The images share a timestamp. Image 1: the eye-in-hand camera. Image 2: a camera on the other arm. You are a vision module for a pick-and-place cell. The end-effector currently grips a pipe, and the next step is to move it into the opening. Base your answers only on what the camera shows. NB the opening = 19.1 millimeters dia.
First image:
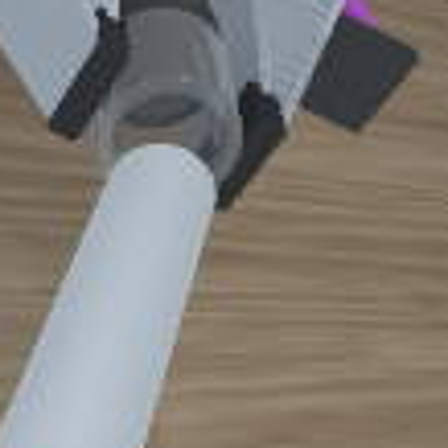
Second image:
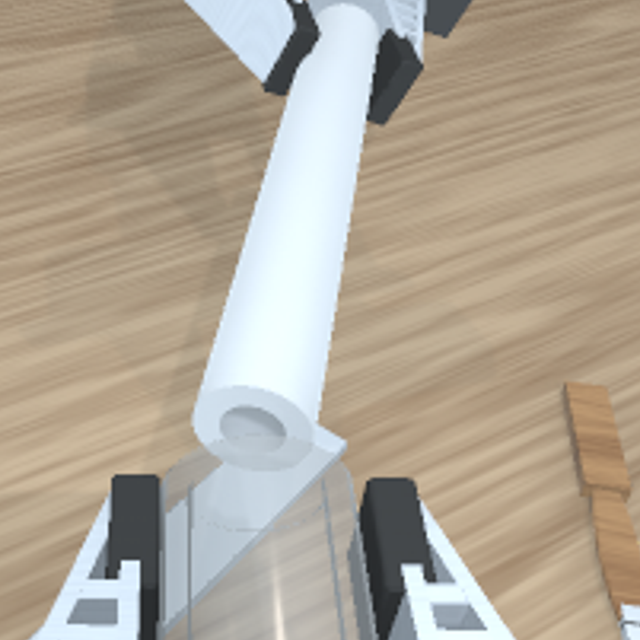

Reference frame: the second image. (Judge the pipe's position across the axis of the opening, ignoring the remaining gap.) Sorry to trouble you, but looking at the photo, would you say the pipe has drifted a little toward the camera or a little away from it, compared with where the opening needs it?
away

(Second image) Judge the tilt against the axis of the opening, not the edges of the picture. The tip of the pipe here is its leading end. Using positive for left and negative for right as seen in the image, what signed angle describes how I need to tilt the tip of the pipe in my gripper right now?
-13°

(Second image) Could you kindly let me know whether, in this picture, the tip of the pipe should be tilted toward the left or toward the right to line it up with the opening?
The tip should be tilted toward the right.

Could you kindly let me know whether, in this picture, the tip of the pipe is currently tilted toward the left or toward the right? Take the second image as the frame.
The tip is tilted toward the left.

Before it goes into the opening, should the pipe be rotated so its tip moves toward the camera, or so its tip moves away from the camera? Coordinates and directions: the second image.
It should be rotated so its tip moves away from the camera.

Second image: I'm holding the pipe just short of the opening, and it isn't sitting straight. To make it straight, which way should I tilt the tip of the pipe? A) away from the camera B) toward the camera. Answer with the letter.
A

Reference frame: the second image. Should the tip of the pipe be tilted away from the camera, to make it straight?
Yes
